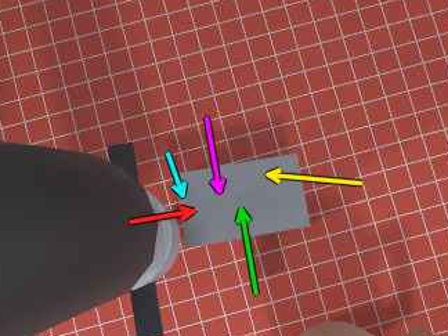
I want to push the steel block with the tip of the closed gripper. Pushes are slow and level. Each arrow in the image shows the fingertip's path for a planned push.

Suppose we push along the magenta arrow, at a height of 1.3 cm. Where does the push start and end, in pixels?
From (206, 118) to (219, 191)

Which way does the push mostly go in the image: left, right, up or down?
down

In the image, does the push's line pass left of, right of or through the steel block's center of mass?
Left of it

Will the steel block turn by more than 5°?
Yes
